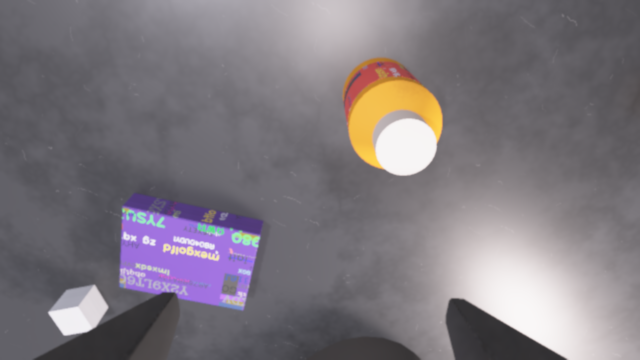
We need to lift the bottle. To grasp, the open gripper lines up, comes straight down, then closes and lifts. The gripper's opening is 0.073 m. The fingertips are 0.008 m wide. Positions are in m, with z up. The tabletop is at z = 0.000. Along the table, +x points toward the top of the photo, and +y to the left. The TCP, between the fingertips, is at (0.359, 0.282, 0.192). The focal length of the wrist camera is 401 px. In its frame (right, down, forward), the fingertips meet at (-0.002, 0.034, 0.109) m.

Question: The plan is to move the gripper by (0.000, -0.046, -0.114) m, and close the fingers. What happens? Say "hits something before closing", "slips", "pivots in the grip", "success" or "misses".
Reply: success

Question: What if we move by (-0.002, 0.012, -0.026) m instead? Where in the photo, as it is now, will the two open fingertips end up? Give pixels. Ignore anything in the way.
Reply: (167, 251) and (387, 256)
